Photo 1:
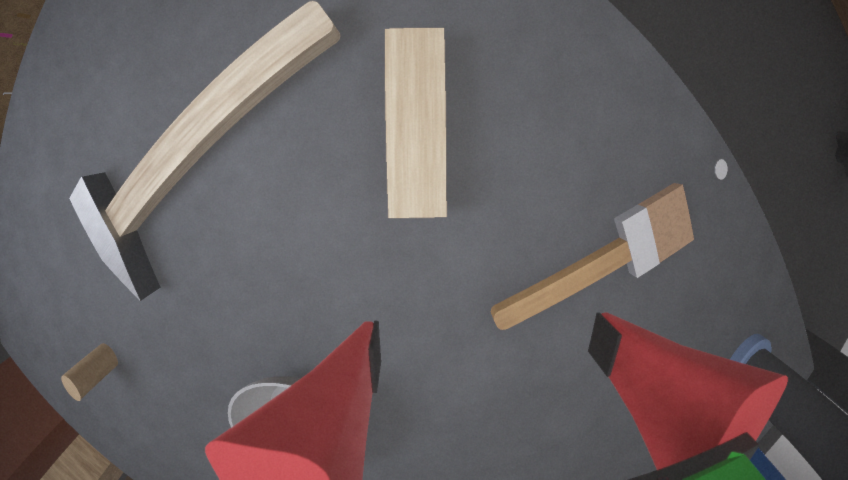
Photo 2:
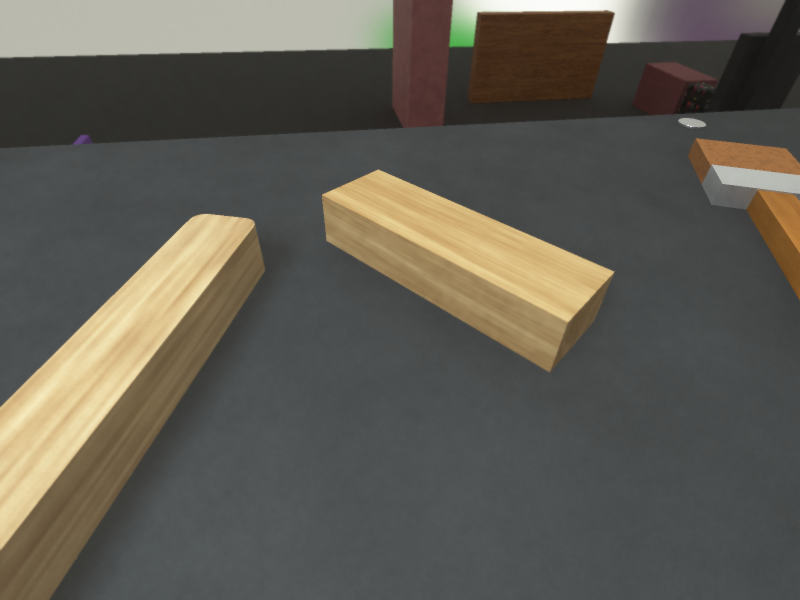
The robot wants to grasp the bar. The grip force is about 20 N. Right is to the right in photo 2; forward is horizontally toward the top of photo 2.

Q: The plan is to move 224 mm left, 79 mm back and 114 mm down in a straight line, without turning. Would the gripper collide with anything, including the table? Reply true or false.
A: false
